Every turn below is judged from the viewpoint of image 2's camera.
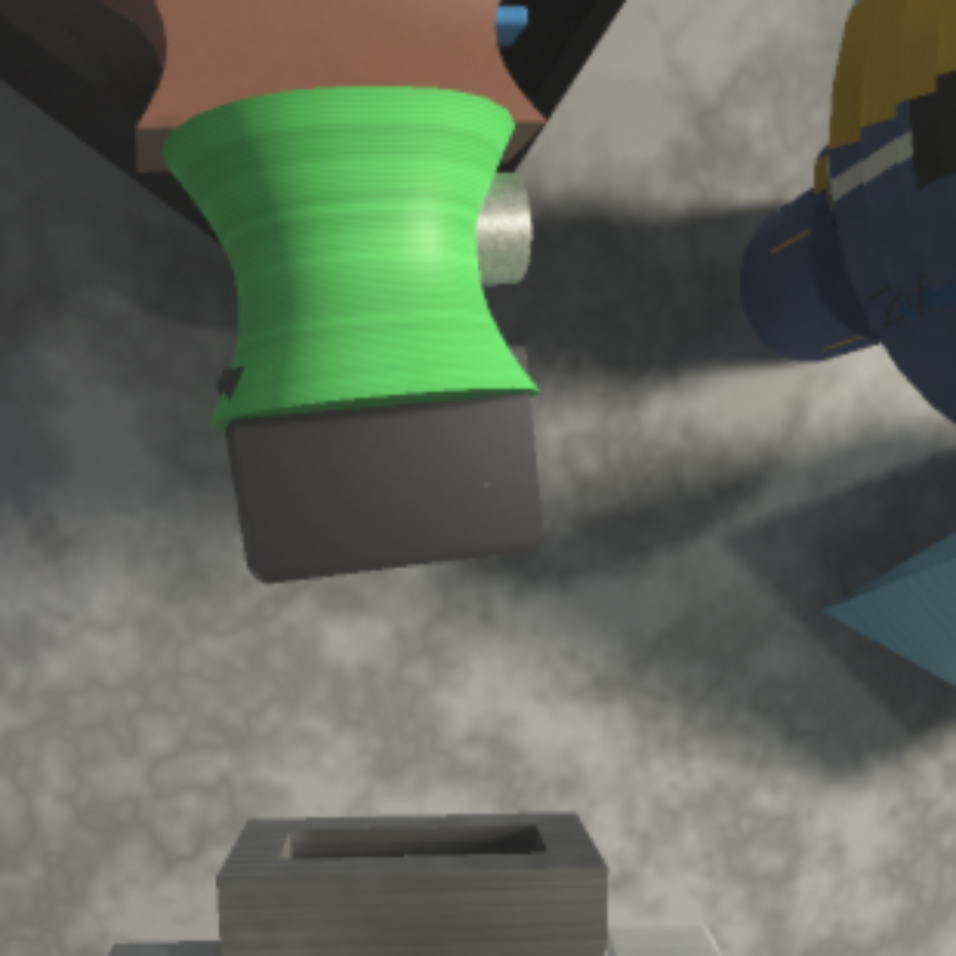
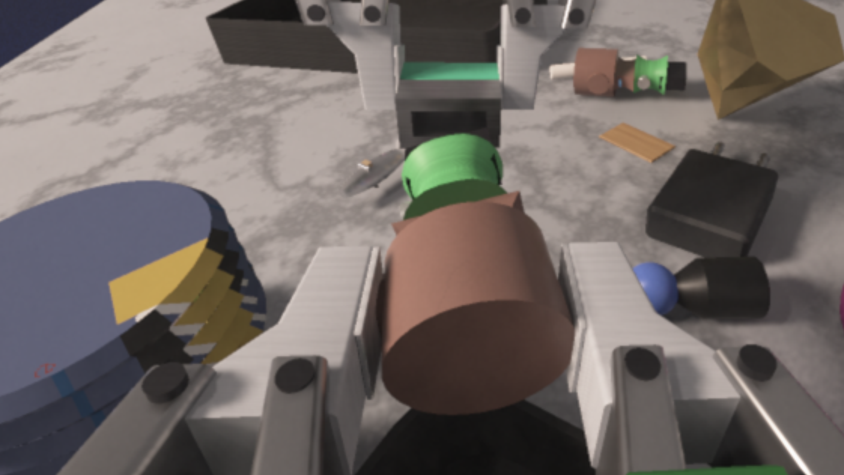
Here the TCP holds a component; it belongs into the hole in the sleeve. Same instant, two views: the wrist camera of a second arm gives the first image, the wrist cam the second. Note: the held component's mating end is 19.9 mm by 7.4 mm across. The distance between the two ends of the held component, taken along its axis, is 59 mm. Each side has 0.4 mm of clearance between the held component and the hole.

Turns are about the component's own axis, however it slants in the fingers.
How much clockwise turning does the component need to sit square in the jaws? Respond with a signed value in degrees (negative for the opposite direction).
+13

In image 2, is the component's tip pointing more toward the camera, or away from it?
Away
